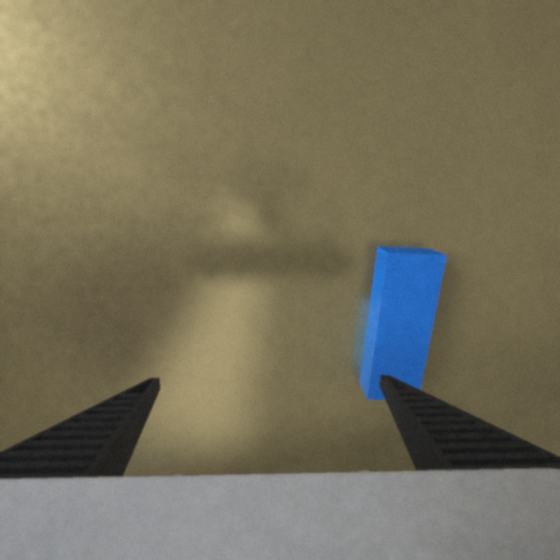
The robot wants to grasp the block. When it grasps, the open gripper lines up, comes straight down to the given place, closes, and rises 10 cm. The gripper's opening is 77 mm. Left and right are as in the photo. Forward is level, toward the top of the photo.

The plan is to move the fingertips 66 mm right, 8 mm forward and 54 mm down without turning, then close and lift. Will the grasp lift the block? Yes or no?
Yes

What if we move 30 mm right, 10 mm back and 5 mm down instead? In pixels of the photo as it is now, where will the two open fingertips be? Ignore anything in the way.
(247, 398) and (450, 395)

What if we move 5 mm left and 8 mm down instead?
(152, 370) and (359, 368)

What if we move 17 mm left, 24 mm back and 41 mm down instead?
(156, 376) and (315, 374)
